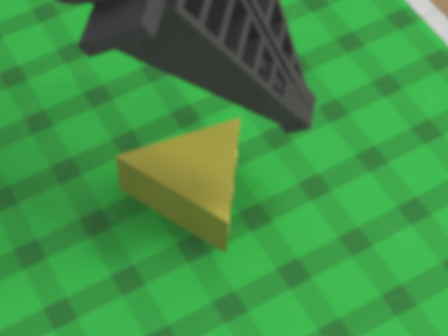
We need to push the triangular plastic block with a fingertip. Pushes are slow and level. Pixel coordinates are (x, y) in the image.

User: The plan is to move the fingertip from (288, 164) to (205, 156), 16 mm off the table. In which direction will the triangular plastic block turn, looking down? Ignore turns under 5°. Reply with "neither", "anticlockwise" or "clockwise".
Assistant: anticlockwise
